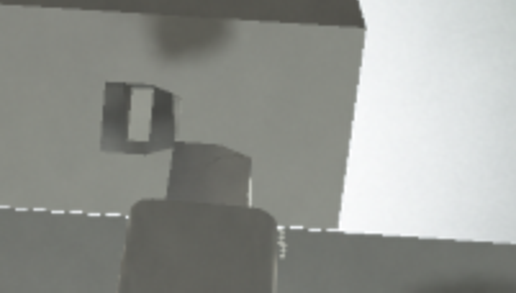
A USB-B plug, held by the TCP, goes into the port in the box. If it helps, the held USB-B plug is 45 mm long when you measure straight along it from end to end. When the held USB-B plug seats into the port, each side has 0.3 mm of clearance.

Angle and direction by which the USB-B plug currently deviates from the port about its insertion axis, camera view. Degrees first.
5° counterclockwise
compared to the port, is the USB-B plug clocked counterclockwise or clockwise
counterclockwise
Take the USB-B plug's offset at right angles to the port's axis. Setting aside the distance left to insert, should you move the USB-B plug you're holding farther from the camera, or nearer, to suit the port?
Farther
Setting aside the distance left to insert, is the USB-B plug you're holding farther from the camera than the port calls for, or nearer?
Nearer
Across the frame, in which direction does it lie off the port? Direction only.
right
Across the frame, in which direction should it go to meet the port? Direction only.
left
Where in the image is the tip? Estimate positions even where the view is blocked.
x=212, y=176
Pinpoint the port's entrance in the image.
x=140, y=119
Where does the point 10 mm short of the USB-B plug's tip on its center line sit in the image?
x=205, y=246
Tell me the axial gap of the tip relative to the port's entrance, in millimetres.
11.5 mm
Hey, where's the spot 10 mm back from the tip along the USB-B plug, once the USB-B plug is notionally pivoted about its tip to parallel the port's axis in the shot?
x=221, y=244
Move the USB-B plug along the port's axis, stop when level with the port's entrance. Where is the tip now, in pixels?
x=204, y=106
